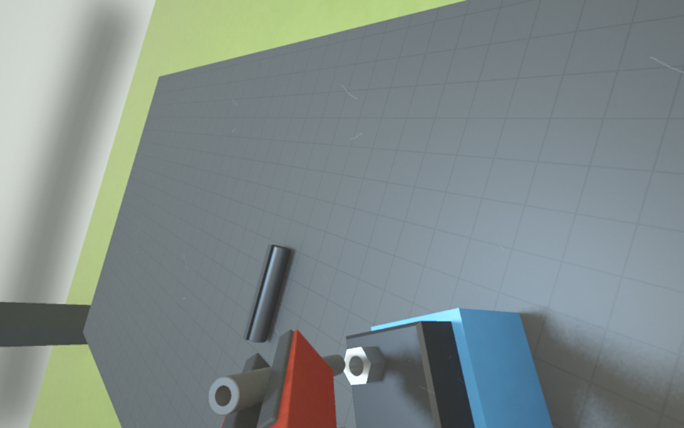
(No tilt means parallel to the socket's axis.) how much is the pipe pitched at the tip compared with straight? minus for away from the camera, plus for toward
-25°
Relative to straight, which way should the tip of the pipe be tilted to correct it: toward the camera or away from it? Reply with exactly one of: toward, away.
toward
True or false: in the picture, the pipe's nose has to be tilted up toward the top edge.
False
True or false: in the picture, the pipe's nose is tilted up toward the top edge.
True
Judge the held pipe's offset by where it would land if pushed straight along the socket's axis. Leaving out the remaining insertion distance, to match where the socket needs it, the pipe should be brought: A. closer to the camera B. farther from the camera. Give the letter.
A
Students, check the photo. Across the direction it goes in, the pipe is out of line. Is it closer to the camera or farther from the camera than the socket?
Farther
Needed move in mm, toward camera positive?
4.7 mm
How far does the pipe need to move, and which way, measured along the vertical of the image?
1.4 mm toward the bottom
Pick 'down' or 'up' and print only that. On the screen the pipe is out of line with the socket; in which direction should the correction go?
down
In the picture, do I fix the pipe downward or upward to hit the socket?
Fix it downward in the picture.
